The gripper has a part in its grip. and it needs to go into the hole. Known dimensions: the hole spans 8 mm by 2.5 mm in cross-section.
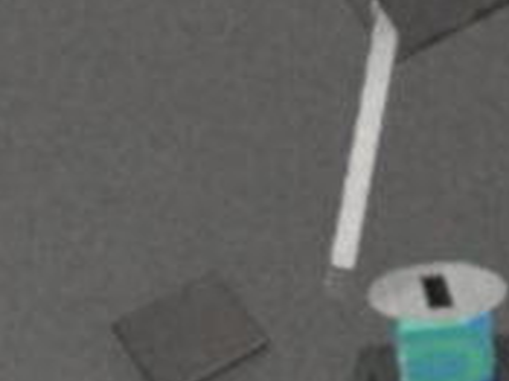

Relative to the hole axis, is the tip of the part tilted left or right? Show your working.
Tip at (335, 296)
20 mm back along its center line: (373, 96)
If it were straight, that would be at (318, 101)
The difference has a component of 53.6 px right
At about 10.53 px/mm, that's 53.6 / 10.53 = 5.1 mm
Its rear end leans asin(5.1 / 20) = 15° that way, so its tip points left
Final answer: Left

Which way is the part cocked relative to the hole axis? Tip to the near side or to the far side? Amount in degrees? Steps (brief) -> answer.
If it were straight, the part would be seen about 65° from end-on
It's seen about 89° from end-on
Its rear end leans 89 - 65 = 24° to the far side, so its tip points to the near side
Final answer: Near side, 24°

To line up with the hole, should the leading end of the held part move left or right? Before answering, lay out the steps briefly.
Tip at (335, 296), hole at (436, 291)
Gap along the axis ≈ 0.8 mm
Pushed straight in, it lands at (336, 303)
Its miss has a component of 101.0 px left
Scale that way ≈ 10.21 px/mm
Offset = 101.0 / 10.21 = 9.9 mm
Final answer: Right

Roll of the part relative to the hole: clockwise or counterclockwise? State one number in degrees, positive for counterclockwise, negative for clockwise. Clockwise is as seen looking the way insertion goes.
-3

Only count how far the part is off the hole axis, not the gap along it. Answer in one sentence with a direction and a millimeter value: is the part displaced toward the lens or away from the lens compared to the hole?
It is displaced 1.2 mm toward the lens.

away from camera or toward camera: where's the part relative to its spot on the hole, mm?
toward camera, 1.2 mm

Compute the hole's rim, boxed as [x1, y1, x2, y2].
[419, 274, 455, 310]

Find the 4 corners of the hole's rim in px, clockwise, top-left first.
(419, 276), (443, 274), (455, 308), (428, 310)

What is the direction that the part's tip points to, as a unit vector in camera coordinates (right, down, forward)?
[-0.18, 0.98, 0.02]

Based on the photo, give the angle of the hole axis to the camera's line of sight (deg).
65°

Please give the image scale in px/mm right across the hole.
10.3

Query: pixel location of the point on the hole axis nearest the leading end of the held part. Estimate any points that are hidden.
(436, 284)
